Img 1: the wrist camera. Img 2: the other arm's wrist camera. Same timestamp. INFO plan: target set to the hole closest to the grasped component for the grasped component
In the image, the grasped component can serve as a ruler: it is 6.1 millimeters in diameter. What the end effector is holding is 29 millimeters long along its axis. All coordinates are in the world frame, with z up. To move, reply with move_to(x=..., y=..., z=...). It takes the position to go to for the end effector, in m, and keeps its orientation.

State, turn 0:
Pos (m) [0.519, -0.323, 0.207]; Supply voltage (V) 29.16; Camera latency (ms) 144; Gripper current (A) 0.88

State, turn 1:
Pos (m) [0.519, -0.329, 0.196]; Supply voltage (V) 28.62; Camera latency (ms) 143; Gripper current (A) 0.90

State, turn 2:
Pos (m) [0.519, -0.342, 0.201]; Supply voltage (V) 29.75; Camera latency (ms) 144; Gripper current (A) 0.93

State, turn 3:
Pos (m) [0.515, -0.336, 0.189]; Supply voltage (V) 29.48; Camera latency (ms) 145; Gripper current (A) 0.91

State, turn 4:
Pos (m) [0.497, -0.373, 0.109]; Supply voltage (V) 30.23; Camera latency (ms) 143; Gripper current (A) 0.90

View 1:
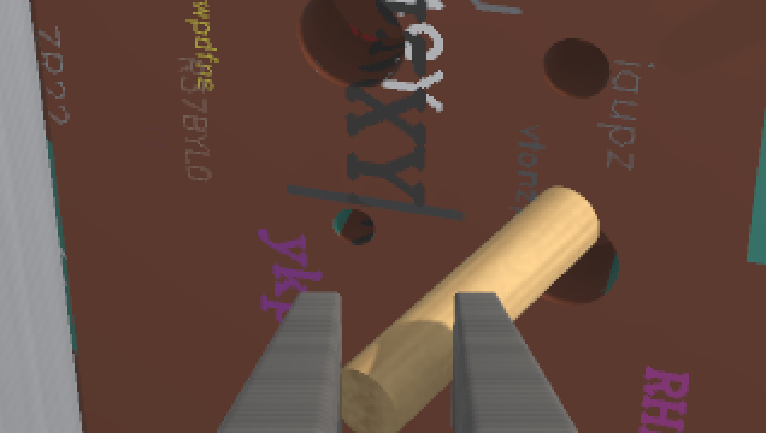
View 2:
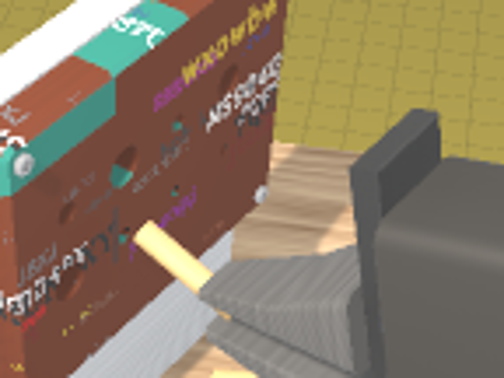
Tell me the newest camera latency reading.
143 ms
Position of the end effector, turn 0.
[0.519, -0.323, 0.207]
